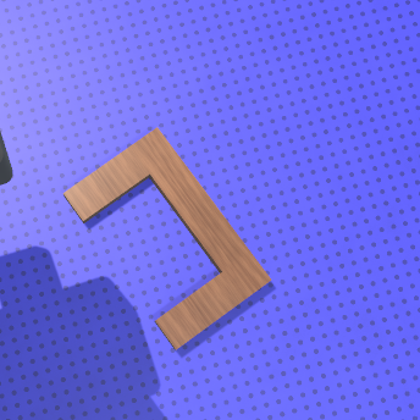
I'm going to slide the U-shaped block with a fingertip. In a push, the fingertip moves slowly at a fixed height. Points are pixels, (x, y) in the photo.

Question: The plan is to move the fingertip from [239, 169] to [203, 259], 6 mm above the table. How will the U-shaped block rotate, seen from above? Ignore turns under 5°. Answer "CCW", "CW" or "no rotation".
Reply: CW

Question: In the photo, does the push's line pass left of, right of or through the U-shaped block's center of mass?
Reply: Right of it

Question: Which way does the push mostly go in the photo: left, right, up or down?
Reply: down
